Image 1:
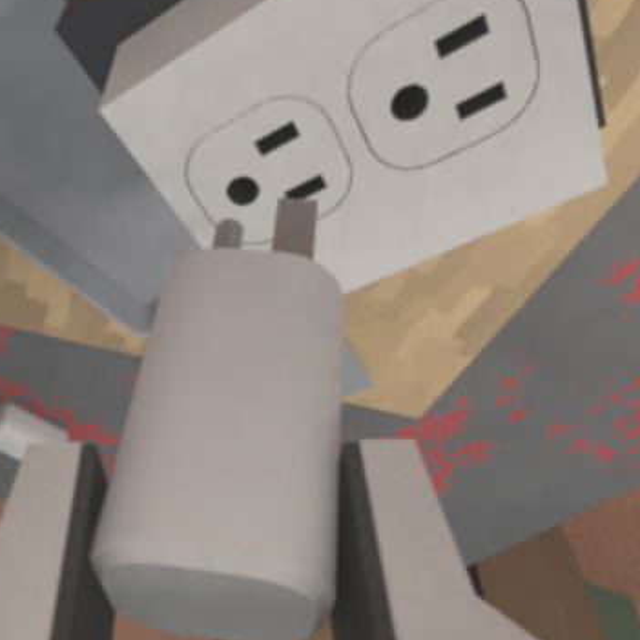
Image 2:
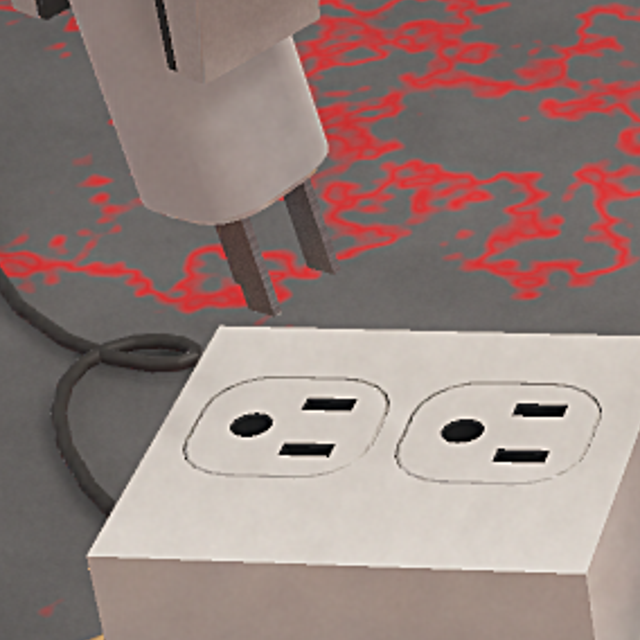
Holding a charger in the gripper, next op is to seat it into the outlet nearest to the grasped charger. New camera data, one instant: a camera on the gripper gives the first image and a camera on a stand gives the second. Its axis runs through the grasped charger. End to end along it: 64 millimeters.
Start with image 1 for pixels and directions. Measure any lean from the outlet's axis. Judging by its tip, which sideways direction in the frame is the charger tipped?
Right
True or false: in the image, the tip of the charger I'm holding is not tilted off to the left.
True
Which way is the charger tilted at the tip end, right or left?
Right
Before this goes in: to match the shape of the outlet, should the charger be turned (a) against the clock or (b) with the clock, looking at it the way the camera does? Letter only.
a
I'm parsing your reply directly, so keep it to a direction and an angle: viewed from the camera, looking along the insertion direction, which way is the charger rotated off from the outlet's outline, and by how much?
clockwise 30°
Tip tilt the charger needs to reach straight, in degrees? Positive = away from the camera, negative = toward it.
+4°
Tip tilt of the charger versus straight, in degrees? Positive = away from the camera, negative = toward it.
-4°
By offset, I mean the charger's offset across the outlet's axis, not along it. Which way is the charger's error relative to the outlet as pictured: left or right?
Left
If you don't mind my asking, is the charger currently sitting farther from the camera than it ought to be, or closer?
closer
